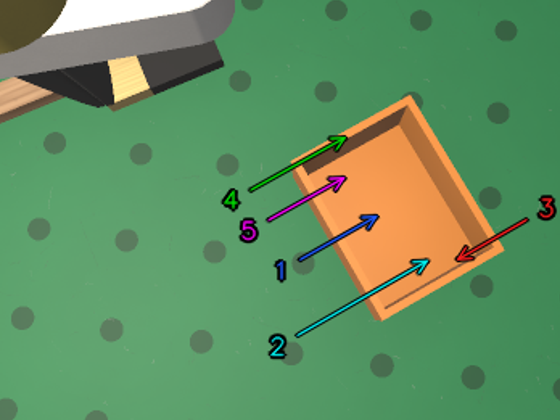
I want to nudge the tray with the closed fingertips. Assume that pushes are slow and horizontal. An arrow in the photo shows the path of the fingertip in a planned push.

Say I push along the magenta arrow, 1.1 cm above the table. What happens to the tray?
It slides, and turns clockwise by about 25° (seen from above).
